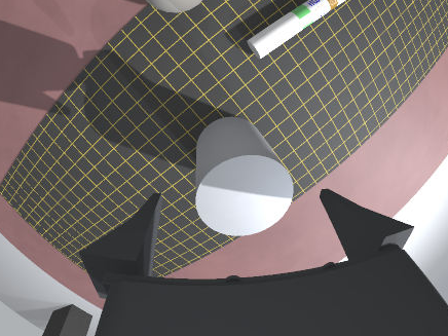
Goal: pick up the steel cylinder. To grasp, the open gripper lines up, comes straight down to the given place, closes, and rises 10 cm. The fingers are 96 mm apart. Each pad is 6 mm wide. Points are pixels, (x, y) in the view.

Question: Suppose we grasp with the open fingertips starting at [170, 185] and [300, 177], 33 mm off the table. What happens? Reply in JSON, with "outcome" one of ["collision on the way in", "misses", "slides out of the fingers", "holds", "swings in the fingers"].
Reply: {"outcome": "holds"}
